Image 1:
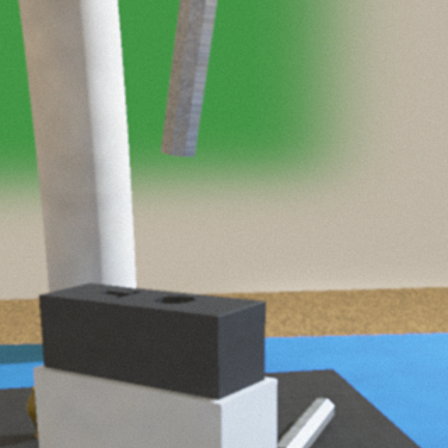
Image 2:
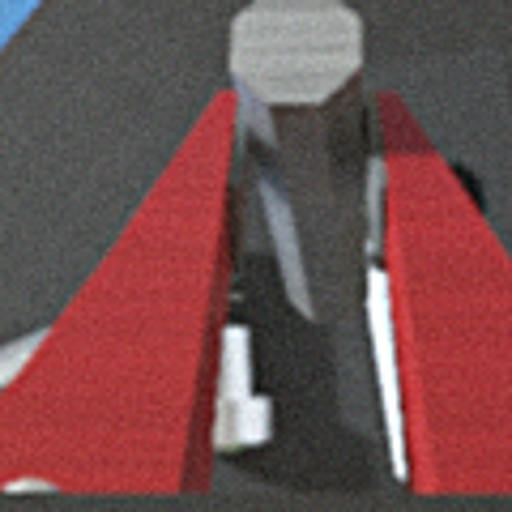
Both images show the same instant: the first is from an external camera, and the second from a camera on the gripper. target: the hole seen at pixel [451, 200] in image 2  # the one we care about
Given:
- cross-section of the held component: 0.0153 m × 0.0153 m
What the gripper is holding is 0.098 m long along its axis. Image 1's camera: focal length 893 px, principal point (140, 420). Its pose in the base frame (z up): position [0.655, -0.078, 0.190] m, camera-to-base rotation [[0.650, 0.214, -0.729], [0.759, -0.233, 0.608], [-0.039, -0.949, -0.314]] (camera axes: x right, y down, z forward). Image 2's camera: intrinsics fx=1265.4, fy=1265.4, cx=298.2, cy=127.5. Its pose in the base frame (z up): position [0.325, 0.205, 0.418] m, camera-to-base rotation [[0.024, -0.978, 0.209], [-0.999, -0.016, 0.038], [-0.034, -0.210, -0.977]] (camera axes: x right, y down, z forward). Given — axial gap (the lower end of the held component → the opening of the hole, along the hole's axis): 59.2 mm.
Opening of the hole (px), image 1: (174, 299)
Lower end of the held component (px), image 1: (177, 153)
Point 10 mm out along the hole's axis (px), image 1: (173, 276)
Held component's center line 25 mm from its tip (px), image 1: (185, 95)
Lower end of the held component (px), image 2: (330, 283)
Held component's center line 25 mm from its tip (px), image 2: (324, 241)
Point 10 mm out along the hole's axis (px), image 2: (455, 193)
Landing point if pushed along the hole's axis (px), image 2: (332, 306)
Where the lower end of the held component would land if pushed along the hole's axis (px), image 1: (181, 284)
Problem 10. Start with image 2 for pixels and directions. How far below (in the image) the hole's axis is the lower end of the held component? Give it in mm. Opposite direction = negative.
25.1
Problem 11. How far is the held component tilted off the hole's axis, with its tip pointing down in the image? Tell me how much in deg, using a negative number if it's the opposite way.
12
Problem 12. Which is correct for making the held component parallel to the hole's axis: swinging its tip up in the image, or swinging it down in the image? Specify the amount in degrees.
12° up
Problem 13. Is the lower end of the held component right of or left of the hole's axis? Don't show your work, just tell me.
Left
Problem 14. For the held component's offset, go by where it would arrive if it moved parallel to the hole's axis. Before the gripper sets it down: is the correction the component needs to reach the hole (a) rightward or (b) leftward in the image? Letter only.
a
